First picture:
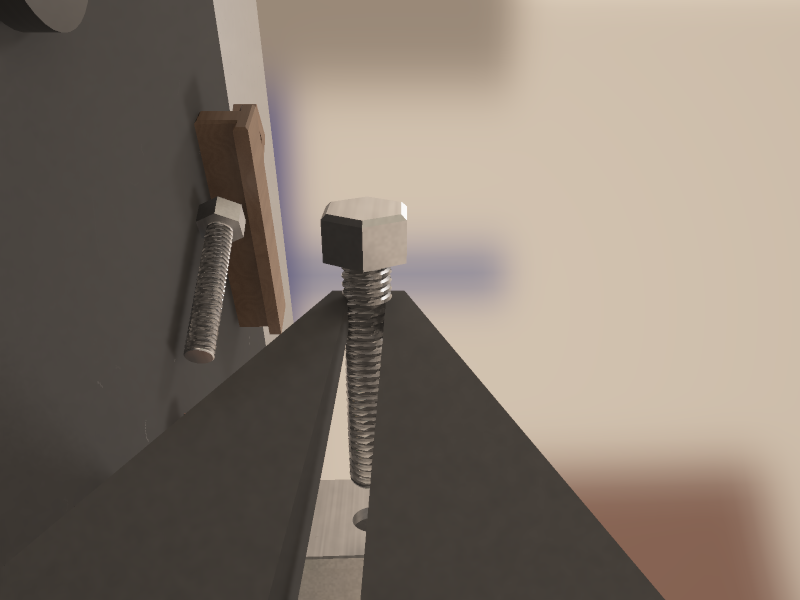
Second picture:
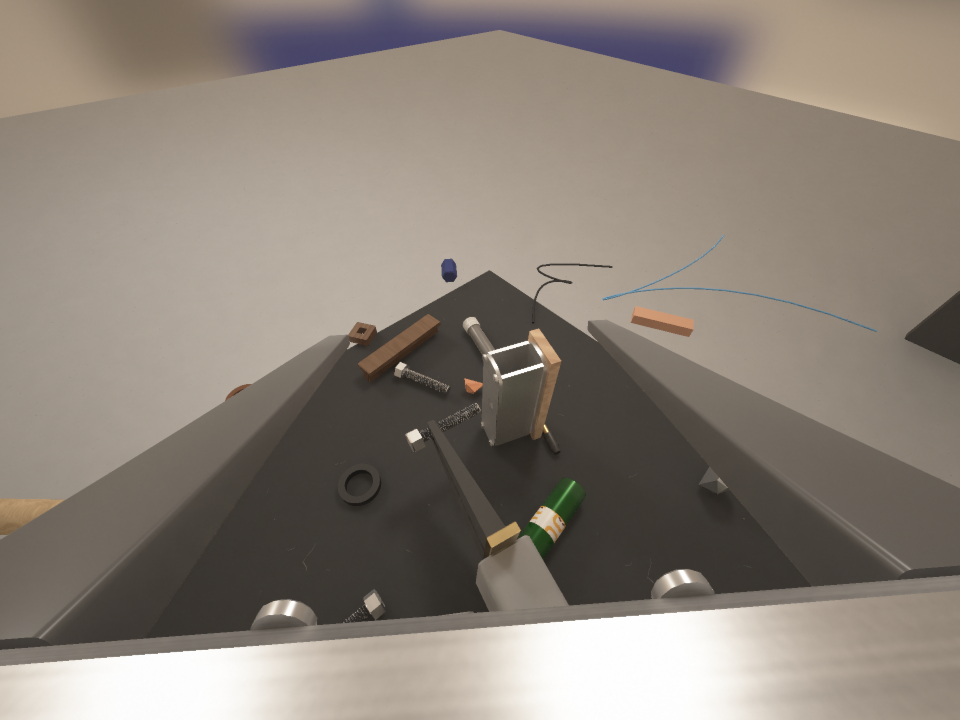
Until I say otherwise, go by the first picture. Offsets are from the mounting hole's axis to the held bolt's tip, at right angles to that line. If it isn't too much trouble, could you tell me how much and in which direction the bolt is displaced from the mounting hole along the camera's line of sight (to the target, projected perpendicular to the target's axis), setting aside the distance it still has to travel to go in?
0.7 mm toward the camera
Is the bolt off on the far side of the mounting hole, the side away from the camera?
No
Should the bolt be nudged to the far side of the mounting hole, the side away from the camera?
Yes
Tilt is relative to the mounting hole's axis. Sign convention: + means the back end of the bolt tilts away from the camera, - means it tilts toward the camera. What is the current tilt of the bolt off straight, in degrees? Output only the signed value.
-11
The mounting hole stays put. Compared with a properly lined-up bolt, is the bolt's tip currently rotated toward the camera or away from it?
The tip is rotated 11° away from the camera.
